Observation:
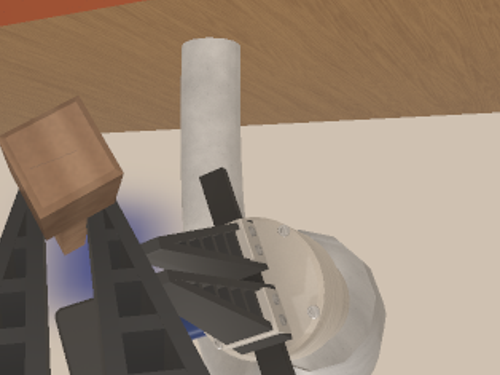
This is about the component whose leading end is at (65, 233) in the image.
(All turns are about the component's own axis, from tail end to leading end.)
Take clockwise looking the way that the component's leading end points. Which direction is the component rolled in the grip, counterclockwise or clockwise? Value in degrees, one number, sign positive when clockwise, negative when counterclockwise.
-24.3
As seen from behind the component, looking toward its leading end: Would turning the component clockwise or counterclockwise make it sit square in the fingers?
clockwise
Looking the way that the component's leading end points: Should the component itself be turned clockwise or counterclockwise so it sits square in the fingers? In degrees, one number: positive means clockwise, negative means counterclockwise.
24.3
